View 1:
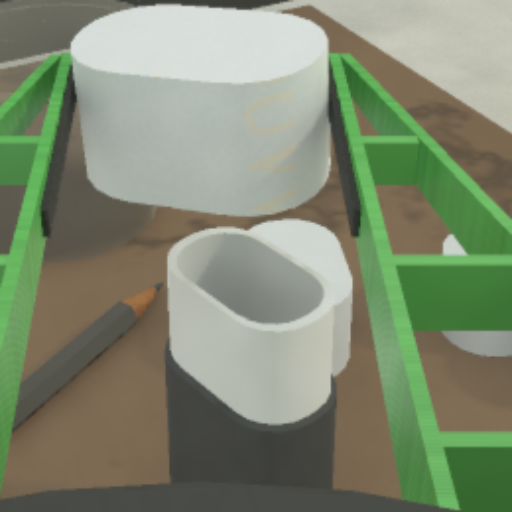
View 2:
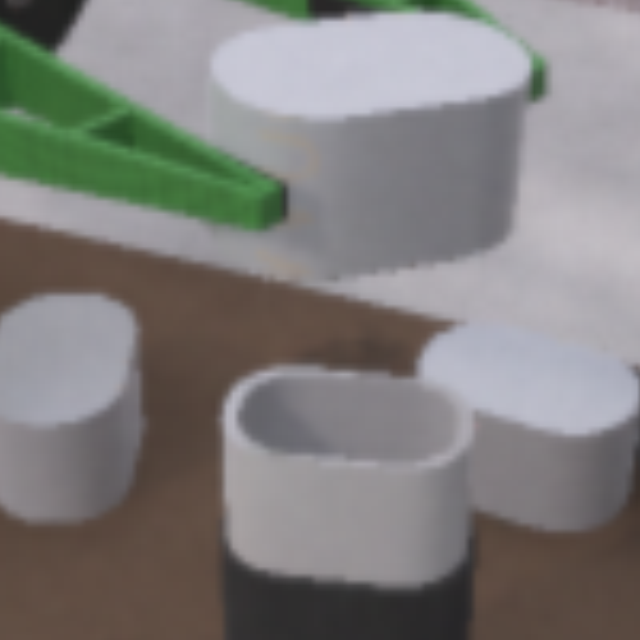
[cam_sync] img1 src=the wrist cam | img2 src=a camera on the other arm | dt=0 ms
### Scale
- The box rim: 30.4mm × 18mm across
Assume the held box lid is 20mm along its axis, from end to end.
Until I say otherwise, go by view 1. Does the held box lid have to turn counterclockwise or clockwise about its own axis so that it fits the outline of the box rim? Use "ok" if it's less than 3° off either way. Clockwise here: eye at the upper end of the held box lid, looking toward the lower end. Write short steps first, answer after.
Across its lower end, its midline runs from [96, 153] to [326, 182]
Matched to the box rim, that would run from [135, 127] to [291, 214]
So it's rolled about 30° counterclockwise
Final answer: Clockwise

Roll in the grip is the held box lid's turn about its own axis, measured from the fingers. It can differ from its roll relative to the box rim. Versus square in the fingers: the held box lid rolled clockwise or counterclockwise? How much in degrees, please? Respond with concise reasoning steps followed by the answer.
Across its lower end, its midline runs from [96, 153] to [326, 182]
Square in the fingers, that would run from [85, 174] to [329, 159]
So it's rolled about 20° clockwise
Final answer: Clockwise, 20°

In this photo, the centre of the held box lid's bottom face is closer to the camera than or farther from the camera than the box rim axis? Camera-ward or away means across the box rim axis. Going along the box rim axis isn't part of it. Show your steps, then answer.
View 1: lower end at [207, 167], box rim at [248, 275]
View 2: lower end at [362, 219], box rim at [348, 417]
Let g be the gap along the axis, d the offset away from view 1's camera, and s the offset to the right in view 1
s ≈ -6.2 mm
In view 1 it looks 15.8 mm out along the axis: 0.81 g + 0.59 d + 0.01 s = 15.8
In view 2 it looks 23.0 mm out along the axis: 0.79 g - 0.46 d - 0.4 s = 23.0
Solving: g = 23.1 mm, d = -4.9 mm
Final answer: Closer

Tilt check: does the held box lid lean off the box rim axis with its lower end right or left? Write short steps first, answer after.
Lower end at [207, 167]
20 mm back along its center line: [197, 43]
If it were straight, that would be at [204, 43]
The difference has a component of 7.6 px left
At about 7.17 px/mm, that's 7.6 / 7.17 = 1.1 mm
Its upper end leans asin(1.1 / 20) = 3° that way, so its lower end points right
Final answer: Right

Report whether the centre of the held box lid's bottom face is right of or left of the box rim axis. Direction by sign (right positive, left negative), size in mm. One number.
-6.2

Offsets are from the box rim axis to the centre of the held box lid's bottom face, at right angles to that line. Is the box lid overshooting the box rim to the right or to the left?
left
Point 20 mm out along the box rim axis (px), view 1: [248, 168]
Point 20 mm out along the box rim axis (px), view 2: [349, 278]
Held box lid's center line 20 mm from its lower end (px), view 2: [372, 64]
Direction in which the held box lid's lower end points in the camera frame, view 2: [-0.08, 0.78, 0.62]
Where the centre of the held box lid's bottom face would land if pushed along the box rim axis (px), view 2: [360, 378]
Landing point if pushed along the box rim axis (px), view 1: [209, 294]

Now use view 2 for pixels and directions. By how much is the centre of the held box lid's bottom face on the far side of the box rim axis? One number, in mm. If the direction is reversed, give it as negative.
7.7

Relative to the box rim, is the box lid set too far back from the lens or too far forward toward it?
Too far back from the lens, 7.7 mm.

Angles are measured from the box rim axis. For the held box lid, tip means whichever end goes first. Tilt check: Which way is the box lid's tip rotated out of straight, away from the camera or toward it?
The tip is rotated 2° toward the camera.

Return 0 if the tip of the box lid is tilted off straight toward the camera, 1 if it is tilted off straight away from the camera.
0
